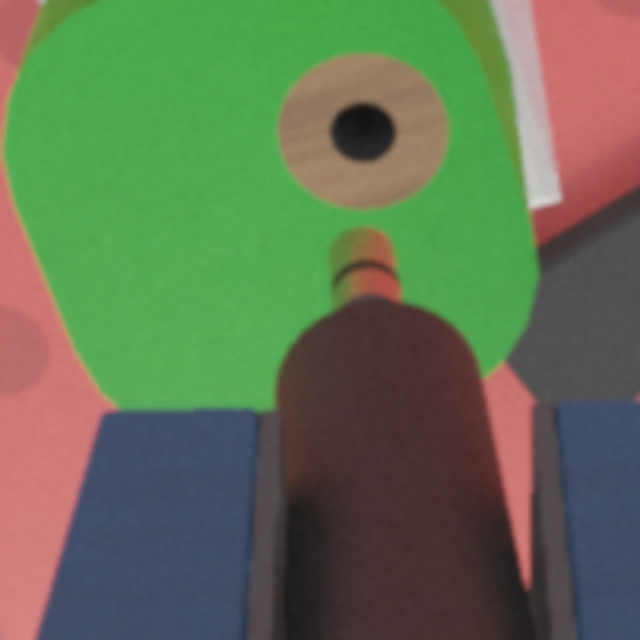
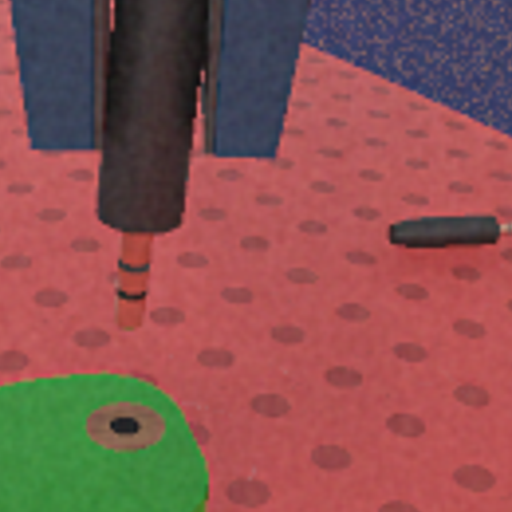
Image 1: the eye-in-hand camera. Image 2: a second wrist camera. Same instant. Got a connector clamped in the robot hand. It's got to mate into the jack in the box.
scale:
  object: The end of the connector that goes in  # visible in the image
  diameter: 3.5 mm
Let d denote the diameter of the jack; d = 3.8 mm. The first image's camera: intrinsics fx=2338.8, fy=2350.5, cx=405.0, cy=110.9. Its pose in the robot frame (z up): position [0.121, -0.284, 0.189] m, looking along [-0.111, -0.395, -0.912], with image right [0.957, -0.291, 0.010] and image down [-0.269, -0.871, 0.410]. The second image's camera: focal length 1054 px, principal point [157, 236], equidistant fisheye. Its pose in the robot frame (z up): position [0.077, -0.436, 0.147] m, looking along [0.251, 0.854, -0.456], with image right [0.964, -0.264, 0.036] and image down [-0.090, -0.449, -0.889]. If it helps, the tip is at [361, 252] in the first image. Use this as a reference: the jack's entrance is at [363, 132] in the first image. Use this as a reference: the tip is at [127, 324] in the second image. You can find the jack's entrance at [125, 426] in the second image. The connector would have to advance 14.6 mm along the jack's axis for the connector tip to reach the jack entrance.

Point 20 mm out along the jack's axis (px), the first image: [360, 304]
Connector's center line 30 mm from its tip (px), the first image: [405, 600]
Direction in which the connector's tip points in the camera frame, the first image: [-0.07, -0.40, 0.91]
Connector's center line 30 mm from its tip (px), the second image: [154, 74]
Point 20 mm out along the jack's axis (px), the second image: [128, 284]
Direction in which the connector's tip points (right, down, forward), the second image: [-0.10, 0.89, 0.45]
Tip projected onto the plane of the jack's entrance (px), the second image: [125, 426]
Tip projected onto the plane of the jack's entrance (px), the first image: [363, 132]
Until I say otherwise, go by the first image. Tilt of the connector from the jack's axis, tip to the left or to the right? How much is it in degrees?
Left, 4°
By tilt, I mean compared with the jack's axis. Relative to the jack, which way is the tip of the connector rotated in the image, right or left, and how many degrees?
Left, 4 degrees
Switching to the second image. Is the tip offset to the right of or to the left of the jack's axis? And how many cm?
0.0 cm
